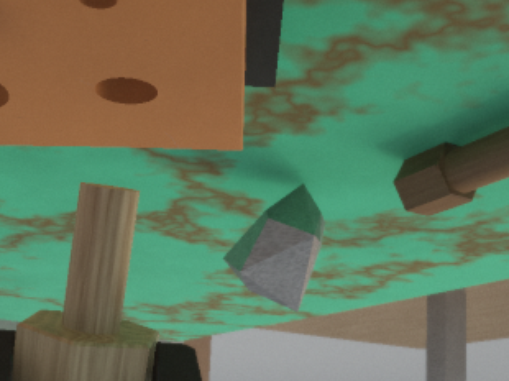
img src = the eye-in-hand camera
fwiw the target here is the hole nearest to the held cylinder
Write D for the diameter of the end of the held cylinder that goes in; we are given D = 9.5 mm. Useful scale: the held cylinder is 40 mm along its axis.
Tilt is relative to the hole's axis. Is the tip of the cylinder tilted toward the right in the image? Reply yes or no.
yes
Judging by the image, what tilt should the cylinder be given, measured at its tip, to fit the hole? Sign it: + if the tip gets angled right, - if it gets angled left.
-4°
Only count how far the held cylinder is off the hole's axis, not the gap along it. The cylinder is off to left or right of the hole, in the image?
Left
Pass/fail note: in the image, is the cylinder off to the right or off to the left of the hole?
Off to the left
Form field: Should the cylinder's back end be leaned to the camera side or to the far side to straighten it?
The back end should be leaned 20° to the camera side.
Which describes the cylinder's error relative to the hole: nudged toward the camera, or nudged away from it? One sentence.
It's nudged toward the camera.
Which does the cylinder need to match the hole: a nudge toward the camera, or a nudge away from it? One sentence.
It needs a nudge away from the camera.
